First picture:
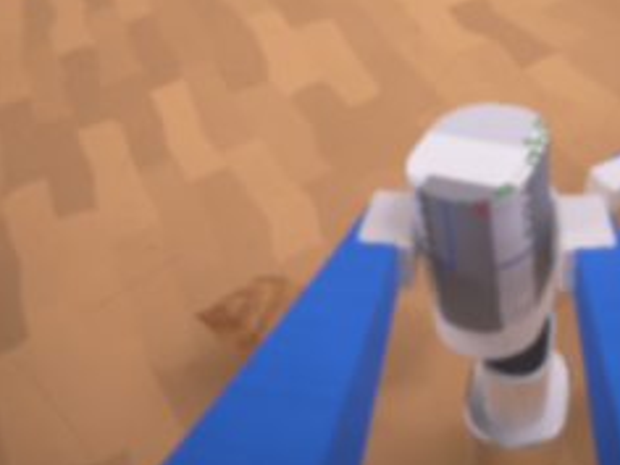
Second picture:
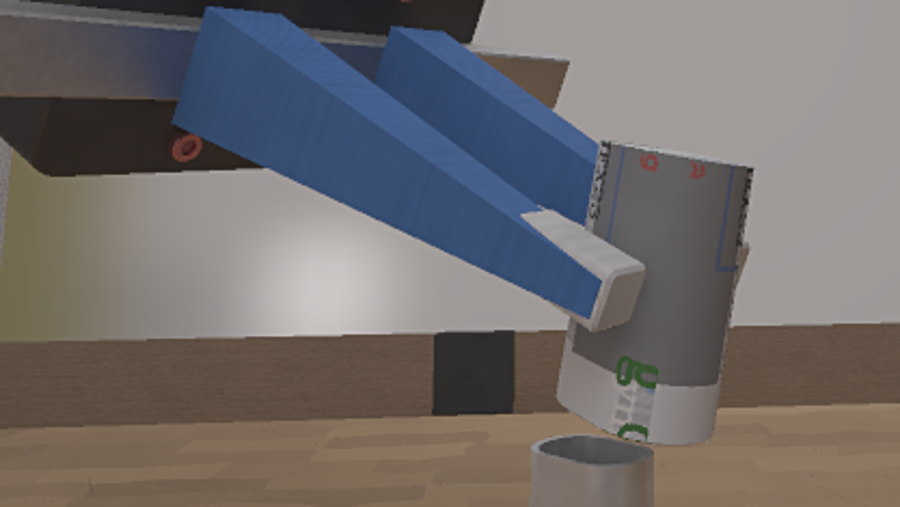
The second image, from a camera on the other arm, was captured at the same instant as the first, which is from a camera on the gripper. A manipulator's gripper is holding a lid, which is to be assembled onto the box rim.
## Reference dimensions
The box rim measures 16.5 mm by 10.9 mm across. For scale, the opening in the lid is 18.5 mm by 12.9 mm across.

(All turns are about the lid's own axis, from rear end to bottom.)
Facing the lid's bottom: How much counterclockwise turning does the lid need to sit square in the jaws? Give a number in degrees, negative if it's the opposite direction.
-20
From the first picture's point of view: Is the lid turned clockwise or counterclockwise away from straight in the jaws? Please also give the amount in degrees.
clockwise, 20°
